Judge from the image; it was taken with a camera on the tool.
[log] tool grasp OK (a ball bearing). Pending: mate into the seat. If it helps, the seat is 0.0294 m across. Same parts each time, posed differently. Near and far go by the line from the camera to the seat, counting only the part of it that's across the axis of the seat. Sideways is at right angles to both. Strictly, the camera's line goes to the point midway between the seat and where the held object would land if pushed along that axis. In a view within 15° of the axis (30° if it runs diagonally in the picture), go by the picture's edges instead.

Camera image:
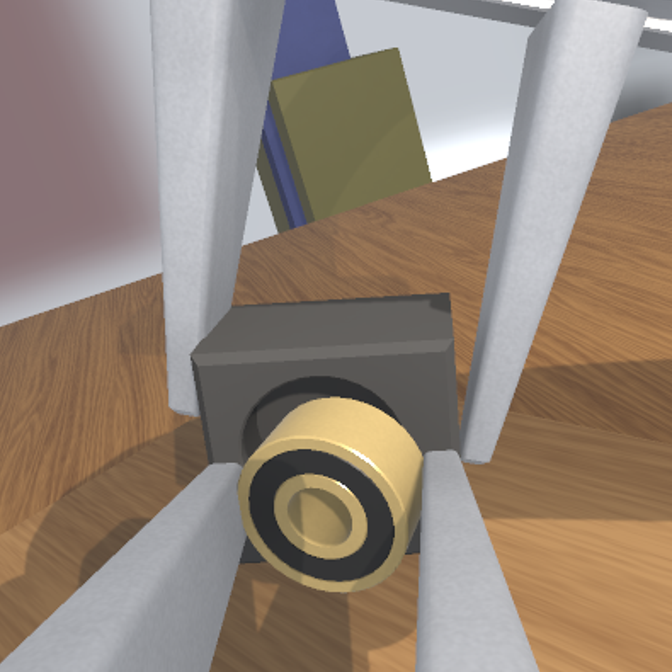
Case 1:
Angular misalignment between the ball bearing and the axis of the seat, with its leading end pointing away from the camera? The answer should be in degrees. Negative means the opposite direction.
-5
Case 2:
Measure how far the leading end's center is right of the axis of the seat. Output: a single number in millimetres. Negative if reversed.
4.9
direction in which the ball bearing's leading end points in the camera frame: [0.25, -0.32, 0.92]

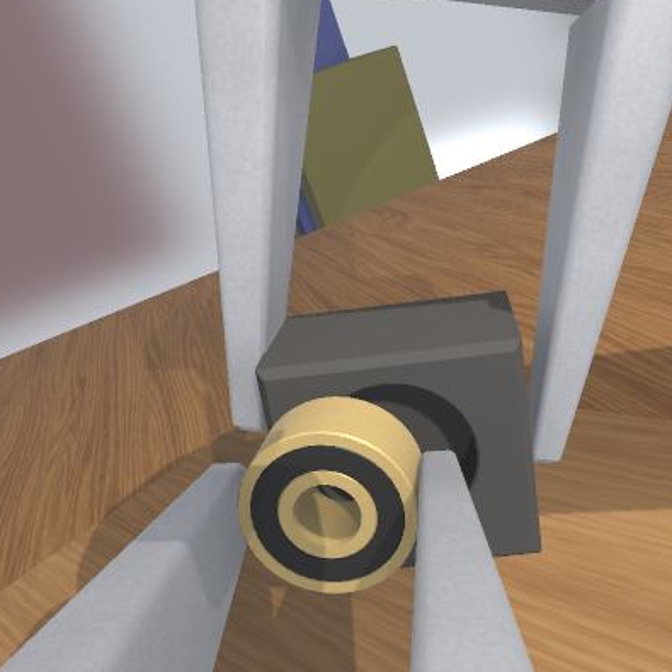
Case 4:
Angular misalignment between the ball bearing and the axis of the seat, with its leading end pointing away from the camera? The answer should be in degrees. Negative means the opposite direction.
1
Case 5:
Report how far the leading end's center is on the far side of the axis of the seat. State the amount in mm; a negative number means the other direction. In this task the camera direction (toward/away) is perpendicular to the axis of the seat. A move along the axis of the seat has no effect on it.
2.0
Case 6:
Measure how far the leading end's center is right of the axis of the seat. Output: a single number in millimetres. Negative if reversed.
-8.7
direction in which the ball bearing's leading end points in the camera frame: [0.07, -0.27, 0.96]

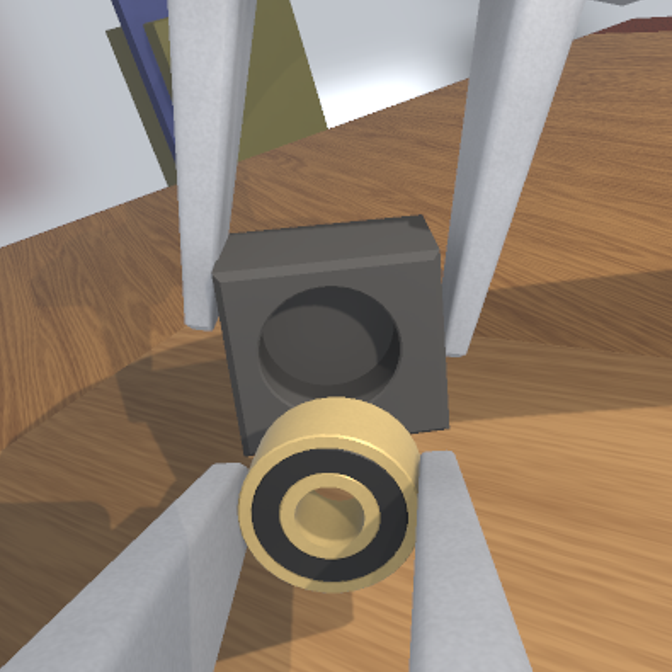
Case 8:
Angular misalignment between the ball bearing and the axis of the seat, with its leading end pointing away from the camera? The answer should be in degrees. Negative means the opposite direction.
4
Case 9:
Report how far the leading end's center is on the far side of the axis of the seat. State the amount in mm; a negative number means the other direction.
7.2
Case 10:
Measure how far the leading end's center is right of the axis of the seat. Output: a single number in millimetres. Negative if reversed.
0.2
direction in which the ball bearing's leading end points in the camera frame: [0.00, -0.29, 0.96]

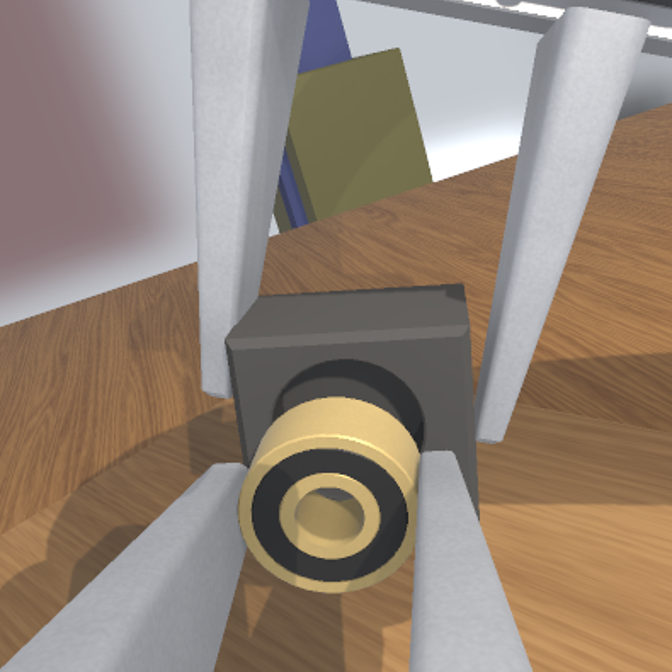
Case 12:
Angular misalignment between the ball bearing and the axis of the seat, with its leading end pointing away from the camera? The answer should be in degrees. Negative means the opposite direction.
0
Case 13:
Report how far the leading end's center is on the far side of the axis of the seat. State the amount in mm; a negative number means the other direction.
0.0
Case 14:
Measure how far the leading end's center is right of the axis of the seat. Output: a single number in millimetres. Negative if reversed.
0.0
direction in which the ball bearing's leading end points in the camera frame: [0.00, -0.29, 0.96]

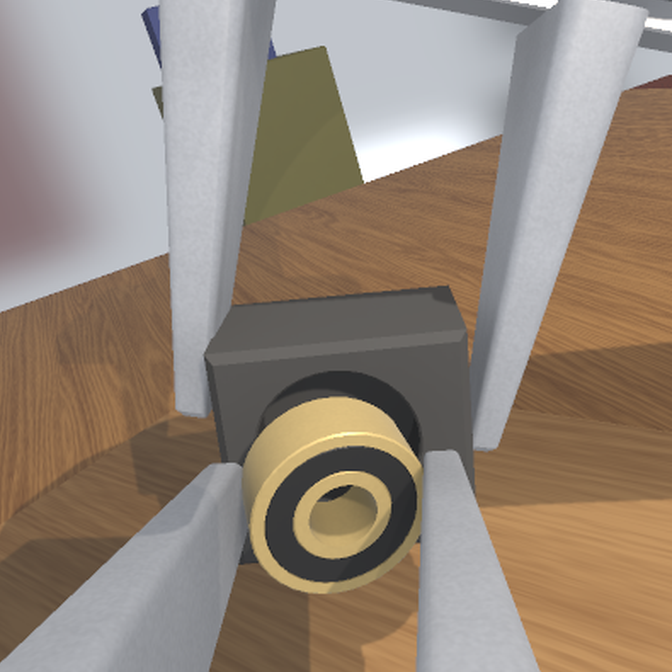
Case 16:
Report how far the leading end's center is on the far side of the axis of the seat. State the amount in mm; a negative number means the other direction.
1.6
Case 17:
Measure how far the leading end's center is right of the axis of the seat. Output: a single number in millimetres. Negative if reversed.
-1.9
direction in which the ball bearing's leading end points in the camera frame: [-0.33, -0.28, 0.90]

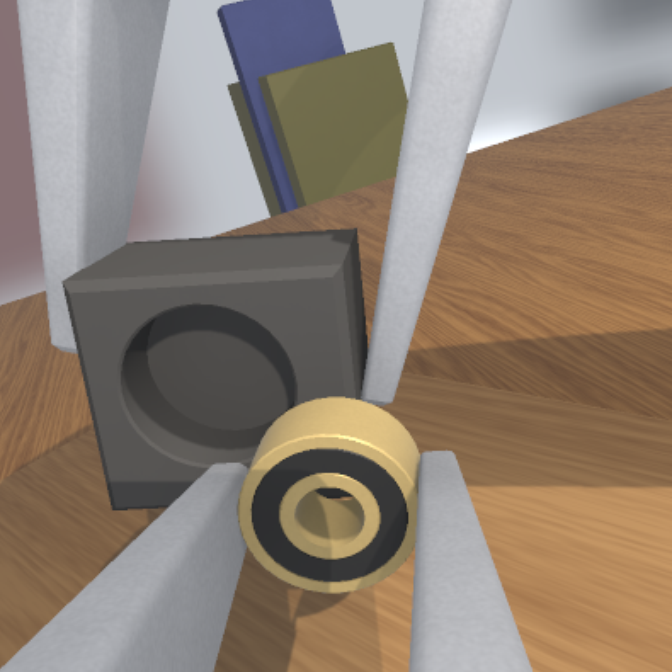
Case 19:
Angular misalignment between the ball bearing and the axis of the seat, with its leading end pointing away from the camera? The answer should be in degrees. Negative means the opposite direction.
0
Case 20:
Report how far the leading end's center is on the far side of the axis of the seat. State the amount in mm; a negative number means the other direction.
5.8
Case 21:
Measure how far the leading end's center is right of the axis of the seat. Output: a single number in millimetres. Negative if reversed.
26.0
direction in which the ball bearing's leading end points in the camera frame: [0.00, -0.29, 0.96]

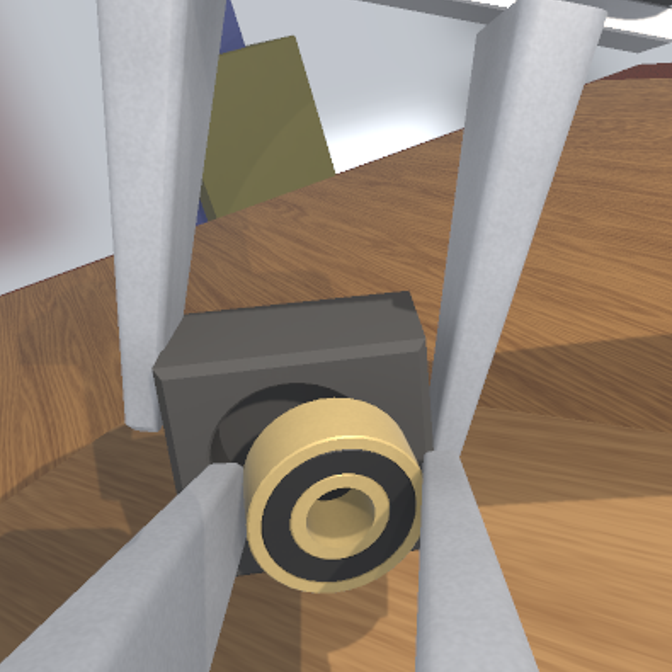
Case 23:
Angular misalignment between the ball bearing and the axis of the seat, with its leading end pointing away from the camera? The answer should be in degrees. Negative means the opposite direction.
0
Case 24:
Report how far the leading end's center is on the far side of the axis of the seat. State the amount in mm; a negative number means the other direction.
0.6
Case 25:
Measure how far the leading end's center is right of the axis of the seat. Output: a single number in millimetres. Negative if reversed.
5.7
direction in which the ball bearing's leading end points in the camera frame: [-0.28, -0.31, 0.91]

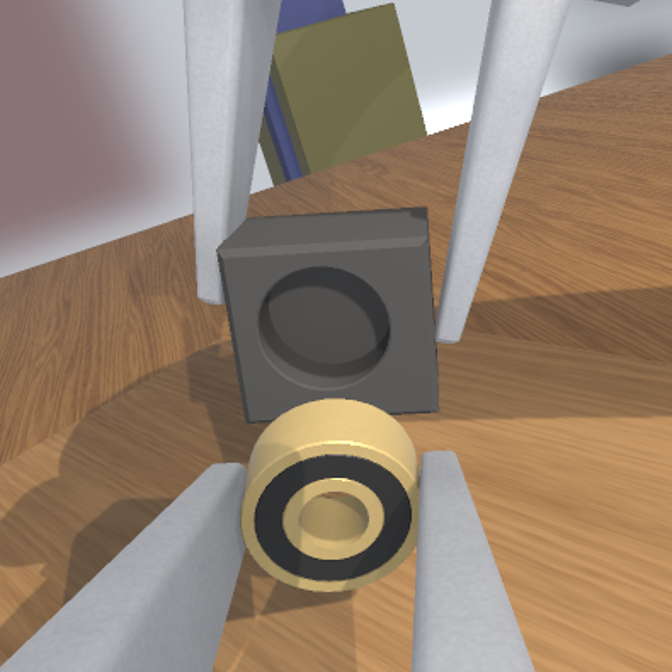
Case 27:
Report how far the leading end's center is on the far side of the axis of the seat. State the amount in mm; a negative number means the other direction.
5.8
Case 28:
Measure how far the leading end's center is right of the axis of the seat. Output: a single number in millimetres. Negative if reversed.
8.6
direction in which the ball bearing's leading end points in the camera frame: [-0.12, -0.35, 0.93]
